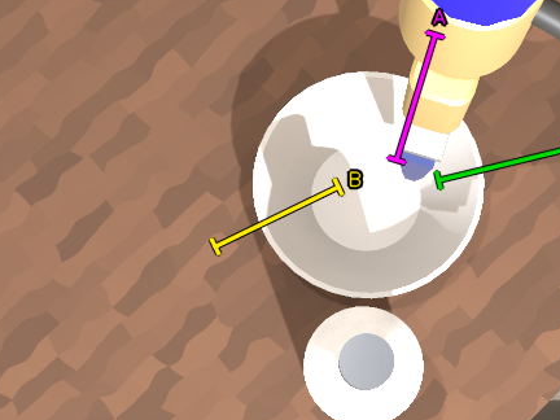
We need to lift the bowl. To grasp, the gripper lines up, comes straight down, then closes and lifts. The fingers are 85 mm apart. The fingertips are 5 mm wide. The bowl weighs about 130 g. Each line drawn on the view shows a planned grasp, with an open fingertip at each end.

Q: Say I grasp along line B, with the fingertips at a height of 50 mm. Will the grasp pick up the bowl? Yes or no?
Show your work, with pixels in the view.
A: Open fingertips: (215, 246) and (338, 186)
Way in: clear.
Between the pads: nothing. They close 3 mm short of it.
Answer: No
